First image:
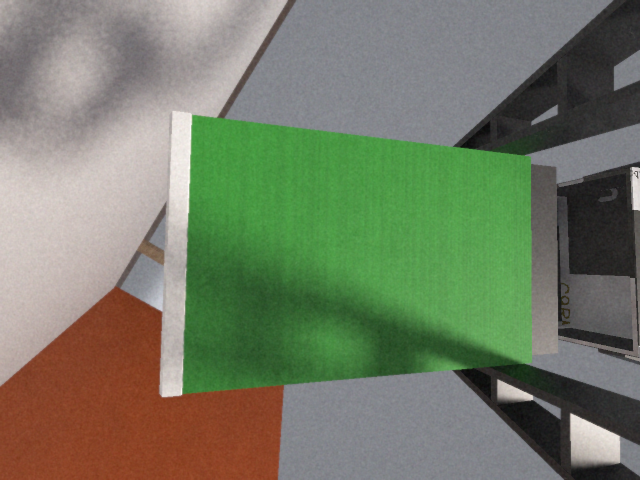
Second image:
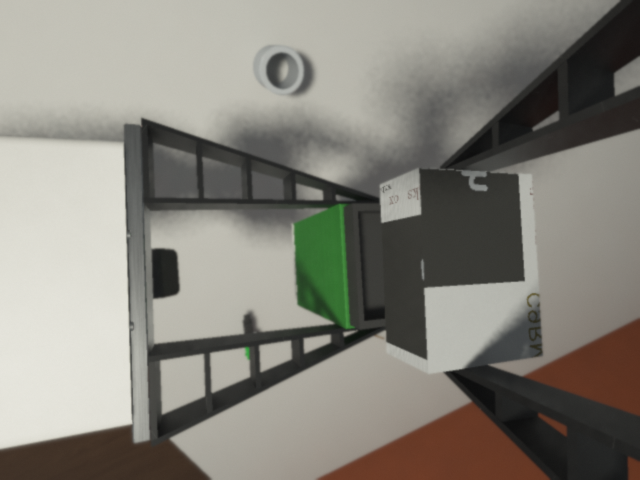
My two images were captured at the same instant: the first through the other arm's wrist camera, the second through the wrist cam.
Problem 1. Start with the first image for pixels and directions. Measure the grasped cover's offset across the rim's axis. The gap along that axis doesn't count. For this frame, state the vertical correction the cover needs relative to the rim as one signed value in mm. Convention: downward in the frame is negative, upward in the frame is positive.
+1 mm
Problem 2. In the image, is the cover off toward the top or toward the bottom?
Bottom
